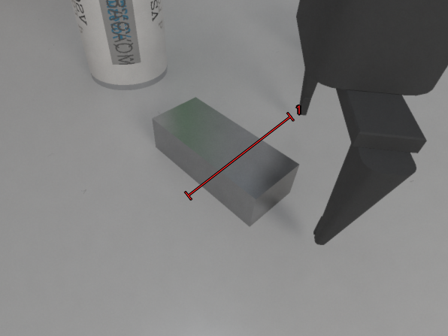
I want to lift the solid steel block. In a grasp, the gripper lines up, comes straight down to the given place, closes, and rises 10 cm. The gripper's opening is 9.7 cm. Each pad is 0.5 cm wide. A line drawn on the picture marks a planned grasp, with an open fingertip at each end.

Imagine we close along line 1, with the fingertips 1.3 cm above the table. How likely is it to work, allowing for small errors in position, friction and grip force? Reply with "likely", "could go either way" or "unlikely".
likely
